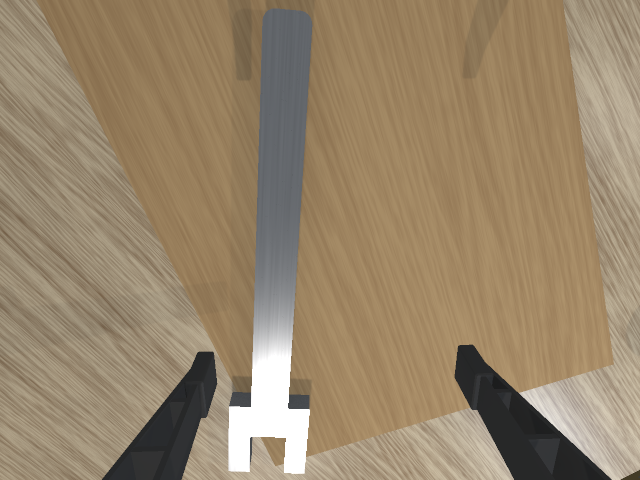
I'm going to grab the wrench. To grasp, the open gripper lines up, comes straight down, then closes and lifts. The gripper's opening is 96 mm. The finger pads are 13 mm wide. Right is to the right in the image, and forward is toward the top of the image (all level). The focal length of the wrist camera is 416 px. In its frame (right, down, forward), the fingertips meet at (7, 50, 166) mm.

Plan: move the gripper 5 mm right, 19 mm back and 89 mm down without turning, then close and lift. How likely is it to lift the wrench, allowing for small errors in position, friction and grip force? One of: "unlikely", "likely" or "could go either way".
could go either way

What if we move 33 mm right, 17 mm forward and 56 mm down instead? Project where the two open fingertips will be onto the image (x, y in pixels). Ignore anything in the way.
(300, 271) and (486, 267)

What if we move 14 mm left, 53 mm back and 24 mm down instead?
(206, 430) and (401, 424)

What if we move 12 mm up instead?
(209, 387) and (466, 380)

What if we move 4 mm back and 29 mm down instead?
(229, 337) and (434, 332)

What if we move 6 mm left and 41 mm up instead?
(167, 451) and (481, 441)

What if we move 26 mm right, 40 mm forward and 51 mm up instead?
(264, 355) and (638, 345)

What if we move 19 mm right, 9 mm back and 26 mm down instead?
(271, 349) and (475, 344)
